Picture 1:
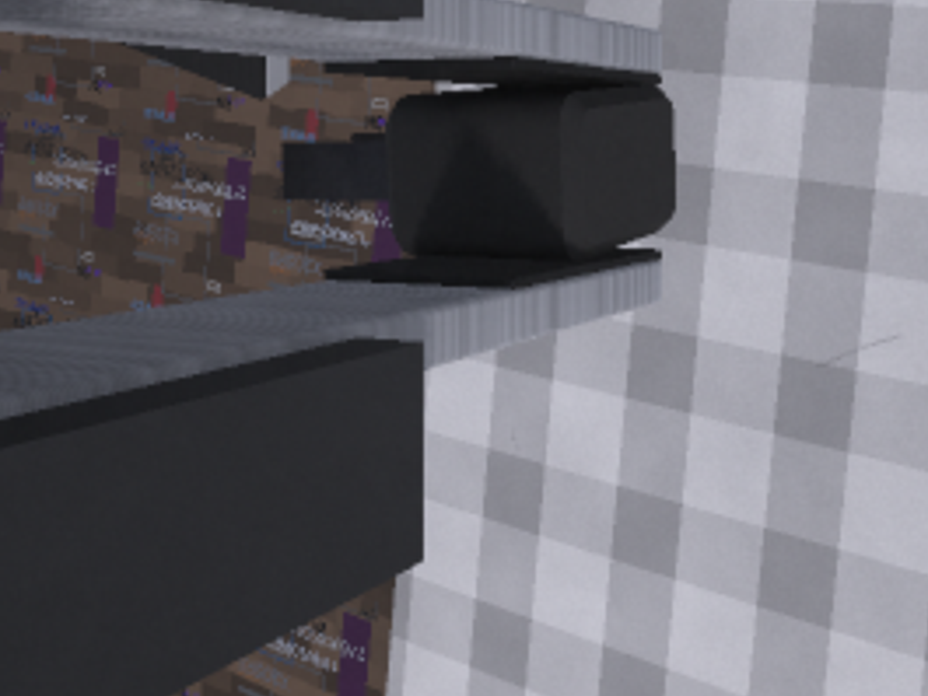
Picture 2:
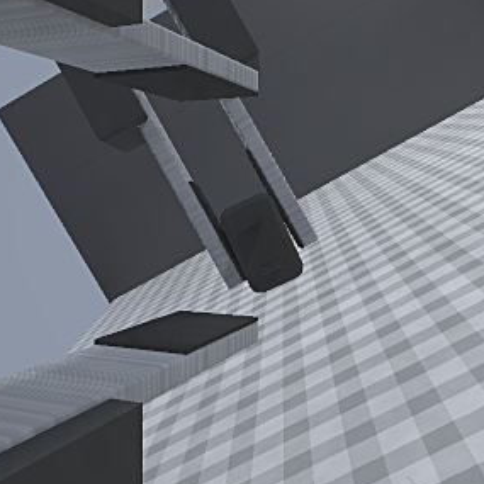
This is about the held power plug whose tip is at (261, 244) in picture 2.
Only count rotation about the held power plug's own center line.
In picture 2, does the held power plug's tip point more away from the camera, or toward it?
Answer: Toward

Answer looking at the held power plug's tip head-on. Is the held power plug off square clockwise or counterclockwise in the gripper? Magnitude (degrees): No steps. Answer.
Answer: Clockwise, 5°

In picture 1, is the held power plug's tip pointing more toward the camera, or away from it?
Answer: Away

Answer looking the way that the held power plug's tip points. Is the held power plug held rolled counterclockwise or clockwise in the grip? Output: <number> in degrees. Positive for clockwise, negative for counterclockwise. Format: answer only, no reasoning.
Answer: -5
